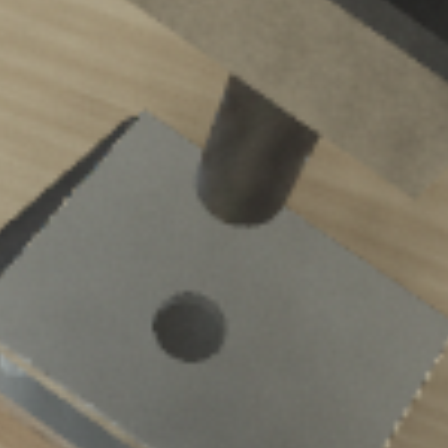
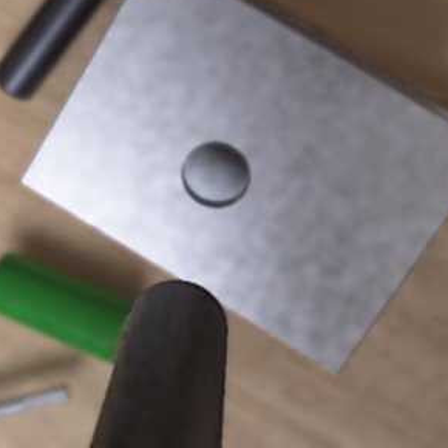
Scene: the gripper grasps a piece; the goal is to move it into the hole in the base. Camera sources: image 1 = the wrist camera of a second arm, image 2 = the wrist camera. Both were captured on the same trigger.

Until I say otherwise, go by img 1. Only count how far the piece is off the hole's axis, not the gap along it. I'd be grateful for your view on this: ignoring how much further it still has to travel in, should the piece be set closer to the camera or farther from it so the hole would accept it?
farther

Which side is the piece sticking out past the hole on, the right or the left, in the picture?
left

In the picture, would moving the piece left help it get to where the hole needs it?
No

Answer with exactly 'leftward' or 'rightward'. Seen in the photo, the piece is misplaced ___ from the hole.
leftward
